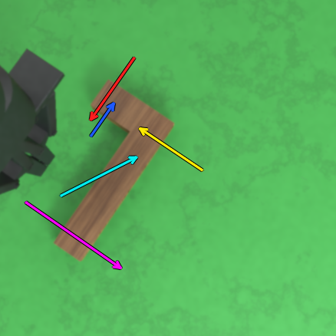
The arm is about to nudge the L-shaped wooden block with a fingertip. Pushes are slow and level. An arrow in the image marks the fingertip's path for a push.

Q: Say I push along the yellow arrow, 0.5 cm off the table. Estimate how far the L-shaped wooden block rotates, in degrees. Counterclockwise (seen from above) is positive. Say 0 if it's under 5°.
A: 19
